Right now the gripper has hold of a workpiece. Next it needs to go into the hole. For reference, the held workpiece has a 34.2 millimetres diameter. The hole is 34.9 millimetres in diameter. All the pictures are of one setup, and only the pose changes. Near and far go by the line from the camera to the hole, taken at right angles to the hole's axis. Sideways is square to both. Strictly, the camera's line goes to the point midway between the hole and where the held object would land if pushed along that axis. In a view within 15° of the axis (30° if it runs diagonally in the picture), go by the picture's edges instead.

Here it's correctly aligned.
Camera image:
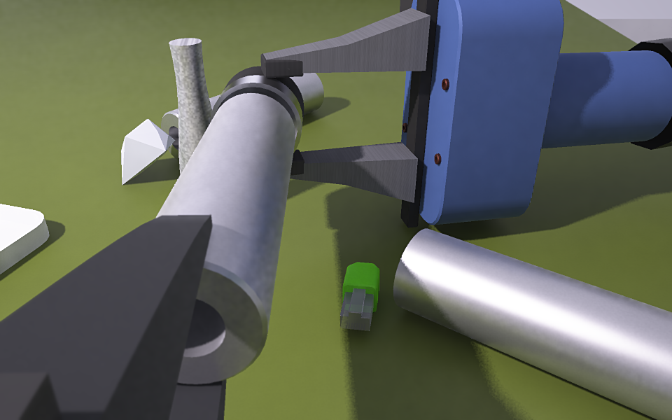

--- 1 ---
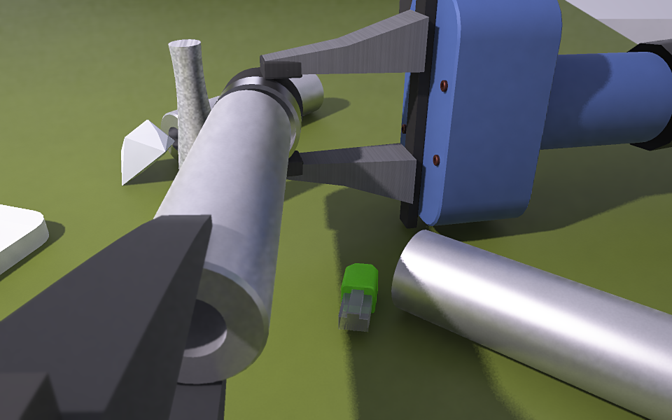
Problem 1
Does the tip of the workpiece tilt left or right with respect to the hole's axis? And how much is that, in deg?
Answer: left, 1 degree

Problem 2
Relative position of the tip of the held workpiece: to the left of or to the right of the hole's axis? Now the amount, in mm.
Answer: left, 1.8 mm

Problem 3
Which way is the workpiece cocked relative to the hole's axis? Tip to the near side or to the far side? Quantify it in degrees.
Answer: 0 degrees

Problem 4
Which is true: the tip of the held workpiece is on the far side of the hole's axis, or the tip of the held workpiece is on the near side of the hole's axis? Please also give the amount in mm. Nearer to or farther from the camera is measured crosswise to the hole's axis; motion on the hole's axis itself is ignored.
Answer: near side, 1.3 mm

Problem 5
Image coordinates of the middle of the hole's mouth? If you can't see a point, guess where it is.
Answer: (254, 129)

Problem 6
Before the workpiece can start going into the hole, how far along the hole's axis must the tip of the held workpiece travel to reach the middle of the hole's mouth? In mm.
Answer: 8.0 mm

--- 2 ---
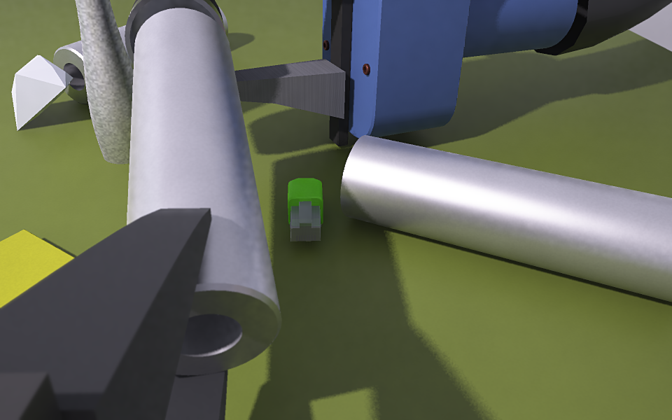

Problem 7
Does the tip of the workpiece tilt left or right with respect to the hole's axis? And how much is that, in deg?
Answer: left, 1 degree

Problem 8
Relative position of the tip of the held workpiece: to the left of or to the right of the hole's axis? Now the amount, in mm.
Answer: right, 2.6 mm

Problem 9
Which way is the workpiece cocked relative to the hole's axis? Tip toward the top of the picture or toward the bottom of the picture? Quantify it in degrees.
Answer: up, 14 degrees

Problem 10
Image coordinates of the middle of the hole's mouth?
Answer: (177, 42)

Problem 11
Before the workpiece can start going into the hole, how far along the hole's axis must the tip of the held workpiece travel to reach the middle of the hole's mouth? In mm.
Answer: Can't tell exactly from nearly end-on: roughly 0 to 25 mm. A side view would settle it.

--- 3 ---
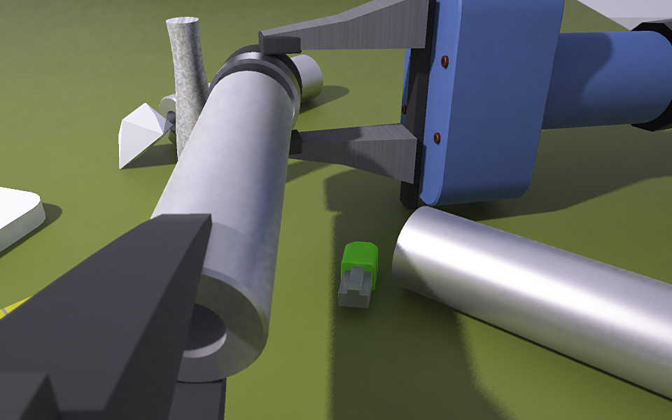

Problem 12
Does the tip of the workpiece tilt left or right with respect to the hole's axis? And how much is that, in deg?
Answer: left, 2 degrees

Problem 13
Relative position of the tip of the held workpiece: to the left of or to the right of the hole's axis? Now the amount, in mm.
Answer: 0.0 mm

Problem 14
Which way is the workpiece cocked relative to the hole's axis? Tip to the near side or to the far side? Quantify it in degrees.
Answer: near side, 4 degrees

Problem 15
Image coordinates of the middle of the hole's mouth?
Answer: (253, 105)

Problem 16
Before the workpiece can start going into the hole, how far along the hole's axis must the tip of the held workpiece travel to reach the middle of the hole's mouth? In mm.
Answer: 10.2 mm

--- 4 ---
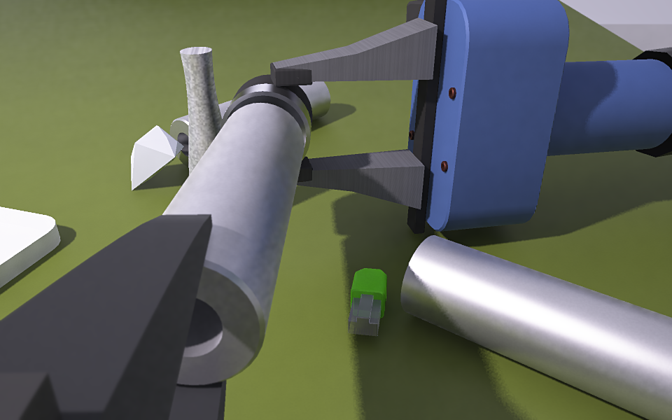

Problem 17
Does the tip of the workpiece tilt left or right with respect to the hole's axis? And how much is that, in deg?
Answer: right, 2 degrees

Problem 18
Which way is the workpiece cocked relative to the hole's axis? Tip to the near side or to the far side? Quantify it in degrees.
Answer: far side, 1 degree

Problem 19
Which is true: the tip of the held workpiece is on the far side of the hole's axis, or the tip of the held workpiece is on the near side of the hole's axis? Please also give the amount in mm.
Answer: 0.0 mm

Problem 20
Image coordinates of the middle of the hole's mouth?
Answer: (265, 135)

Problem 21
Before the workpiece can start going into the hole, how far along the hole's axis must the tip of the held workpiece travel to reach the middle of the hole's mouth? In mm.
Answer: 9.9 mm

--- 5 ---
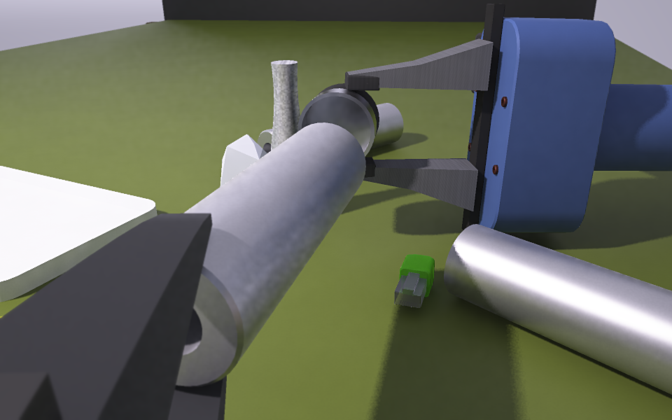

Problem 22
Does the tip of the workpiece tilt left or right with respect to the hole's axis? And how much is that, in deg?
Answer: right, 6 degrees

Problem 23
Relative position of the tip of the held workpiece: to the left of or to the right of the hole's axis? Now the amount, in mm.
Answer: right, 3.5 mm

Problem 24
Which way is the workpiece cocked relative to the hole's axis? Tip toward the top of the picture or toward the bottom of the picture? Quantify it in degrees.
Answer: 0 degrees

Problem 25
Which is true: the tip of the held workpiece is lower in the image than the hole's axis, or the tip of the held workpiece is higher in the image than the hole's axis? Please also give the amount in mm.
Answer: lower, 1.6 mm

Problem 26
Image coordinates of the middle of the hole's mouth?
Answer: (335, 131)

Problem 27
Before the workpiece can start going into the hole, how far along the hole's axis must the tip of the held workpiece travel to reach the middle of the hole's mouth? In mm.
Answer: 51.5 mm

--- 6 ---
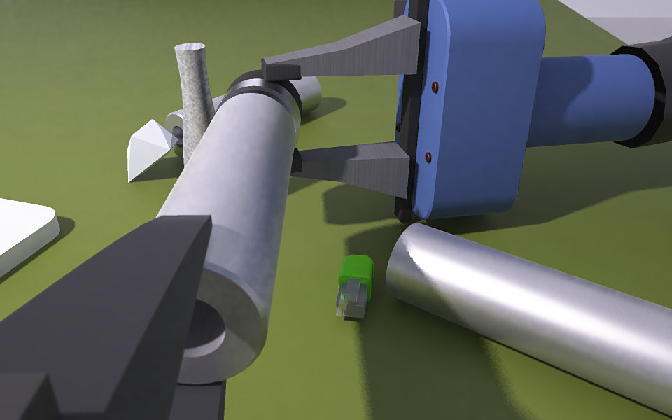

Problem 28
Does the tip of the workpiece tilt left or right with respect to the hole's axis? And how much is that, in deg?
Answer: 0 degrees

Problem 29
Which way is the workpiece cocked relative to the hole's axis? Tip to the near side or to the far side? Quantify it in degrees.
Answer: 0 degrees

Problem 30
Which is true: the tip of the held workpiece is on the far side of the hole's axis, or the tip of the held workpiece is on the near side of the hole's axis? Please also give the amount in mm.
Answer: near side, 5.3 mm

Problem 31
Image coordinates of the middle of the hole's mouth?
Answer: (256, 128)

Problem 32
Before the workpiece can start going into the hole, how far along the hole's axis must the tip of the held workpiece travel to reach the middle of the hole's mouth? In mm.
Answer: 22.0 mm

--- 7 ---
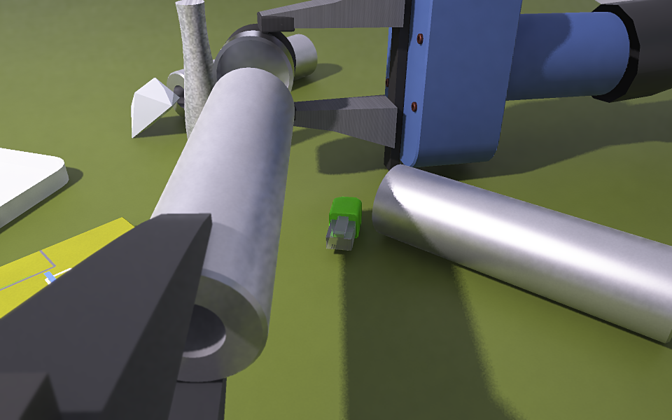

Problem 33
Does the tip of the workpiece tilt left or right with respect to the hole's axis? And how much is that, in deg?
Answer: left, 1 degree

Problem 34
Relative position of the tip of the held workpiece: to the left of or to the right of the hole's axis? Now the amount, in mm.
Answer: right, 4.6 mm

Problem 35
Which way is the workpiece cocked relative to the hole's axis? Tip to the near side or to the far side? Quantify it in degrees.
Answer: near side, 3 degrees

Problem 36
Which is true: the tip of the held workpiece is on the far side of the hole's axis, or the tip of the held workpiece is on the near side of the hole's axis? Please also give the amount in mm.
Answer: near side, 3.1 mm

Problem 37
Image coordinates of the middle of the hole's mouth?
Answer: (253, 77)

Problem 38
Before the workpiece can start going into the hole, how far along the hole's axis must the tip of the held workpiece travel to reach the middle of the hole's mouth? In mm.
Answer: 50.5 mm
